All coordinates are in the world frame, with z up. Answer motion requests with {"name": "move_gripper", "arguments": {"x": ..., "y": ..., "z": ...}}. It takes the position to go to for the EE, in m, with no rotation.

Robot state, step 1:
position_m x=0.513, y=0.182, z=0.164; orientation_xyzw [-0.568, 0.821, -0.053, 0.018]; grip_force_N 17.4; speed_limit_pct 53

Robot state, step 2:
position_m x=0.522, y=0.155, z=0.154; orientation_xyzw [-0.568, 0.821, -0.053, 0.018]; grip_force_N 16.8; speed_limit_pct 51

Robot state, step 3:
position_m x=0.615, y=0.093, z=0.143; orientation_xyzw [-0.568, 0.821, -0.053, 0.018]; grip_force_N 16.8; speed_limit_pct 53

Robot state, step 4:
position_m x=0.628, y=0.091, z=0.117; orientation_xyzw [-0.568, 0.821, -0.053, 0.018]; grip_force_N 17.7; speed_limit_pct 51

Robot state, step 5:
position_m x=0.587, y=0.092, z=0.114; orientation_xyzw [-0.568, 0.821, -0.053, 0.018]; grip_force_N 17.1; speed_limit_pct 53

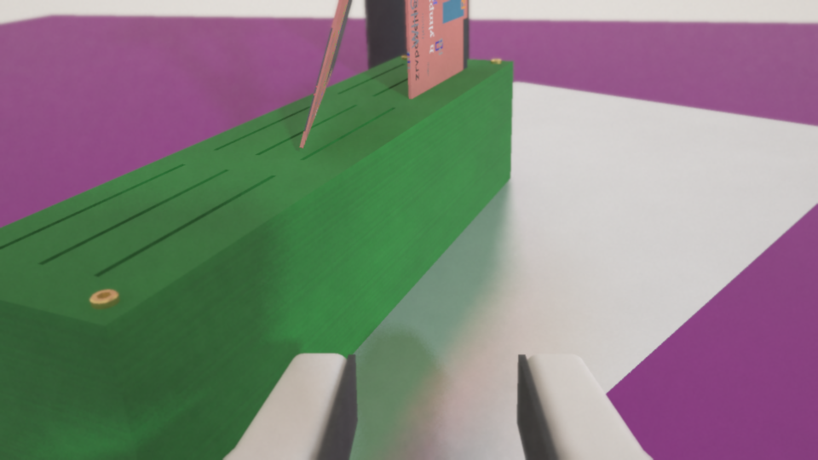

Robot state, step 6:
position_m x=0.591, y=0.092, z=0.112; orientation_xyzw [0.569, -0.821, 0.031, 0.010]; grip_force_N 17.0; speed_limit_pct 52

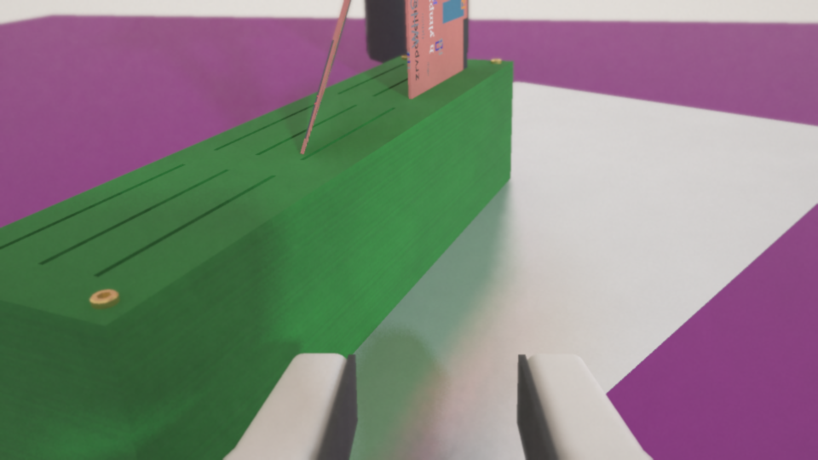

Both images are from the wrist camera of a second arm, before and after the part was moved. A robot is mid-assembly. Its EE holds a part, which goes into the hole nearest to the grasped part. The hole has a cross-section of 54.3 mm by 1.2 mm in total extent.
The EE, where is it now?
x=0.591, y=0.092, z=0.112
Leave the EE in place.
{"name": "move_gripper", "arguments": {"x": 0.591, "y": 0.092, "z": 0.112}}
